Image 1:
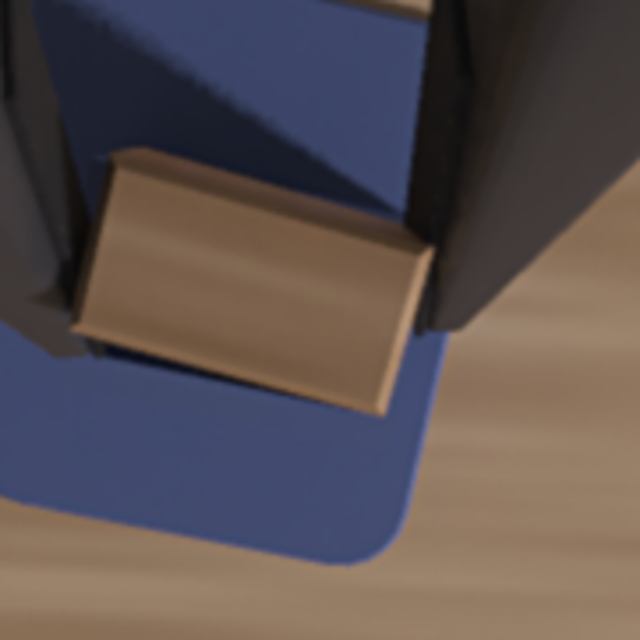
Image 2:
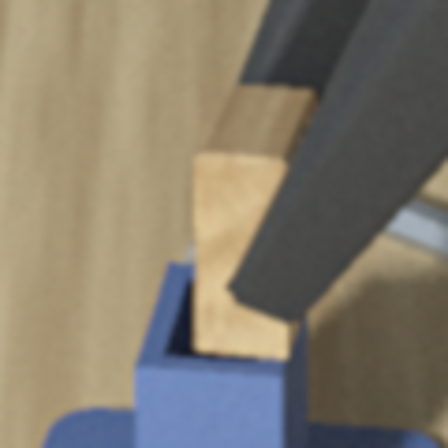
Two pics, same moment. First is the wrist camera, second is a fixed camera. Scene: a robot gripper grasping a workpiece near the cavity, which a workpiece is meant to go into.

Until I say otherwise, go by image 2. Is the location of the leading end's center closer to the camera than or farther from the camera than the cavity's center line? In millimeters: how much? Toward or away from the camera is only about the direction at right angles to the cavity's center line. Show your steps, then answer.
Leading end at (257, 318), cavity at (223, 317)
Gap along the axis ≈ 0.2 mm
Pushed straight in, it lands at (257, 319)
Its miss has a component of 2.4 px closer to the camera
Scale that way ≈ 4.28 px/mm
Offset = 2.4 / 4.28 = 0.6 mm
Final answer: Closer, 0.6 mm
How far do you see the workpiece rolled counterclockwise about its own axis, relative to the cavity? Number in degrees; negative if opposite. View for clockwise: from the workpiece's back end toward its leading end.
-4
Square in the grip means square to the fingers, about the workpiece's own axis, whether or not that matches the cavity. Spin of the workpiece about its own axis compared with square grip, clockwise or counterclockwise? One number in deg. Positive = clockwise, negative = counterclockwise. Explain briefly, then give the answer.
Across its leading end, its midline runs from (219, 315) to (296, 322)
Square in the fingers, that would run from (219, 321) to (296, 315)
So it's rolled about 19° clockwise
Final answer: 19
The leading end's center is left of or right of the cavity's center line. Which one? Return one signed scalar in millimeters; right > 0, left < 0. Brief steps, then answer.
Leading end at (257, 318), cavity at (223, 317)
Gap along the axis ≈ 0.2 mm
Pushed straight in, it lands at (257, 319)
Its miss has a component of 34.8 px right
Scale that way ≈ 8.88 px/mm
Offset = 34.8 / 8.88 = 3.9 mm
Final answer: 3.9
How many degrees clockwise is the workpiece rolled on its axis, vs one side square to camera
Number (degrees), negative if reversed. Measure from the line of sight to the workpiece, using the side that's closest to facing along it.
11
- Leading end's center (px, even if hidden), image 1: (254, 256)
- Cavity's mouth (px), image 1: (243, 310)
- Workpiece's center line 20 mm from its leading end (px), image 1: (251, 282)
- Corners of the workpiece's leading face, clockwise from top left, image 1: (149, 159), (389, 229), (355, 349), (119, 282)
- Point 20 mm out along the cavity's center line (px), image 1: (237, 347)
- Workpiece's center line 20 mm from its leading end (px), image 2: (257, 160)
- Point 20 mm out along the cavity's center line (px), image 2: (221, 159)
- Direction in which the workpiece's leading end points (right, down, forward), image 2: [0.05, 0.89, 0.46]
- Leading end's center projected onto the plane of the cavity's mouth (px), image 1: (254, 256)
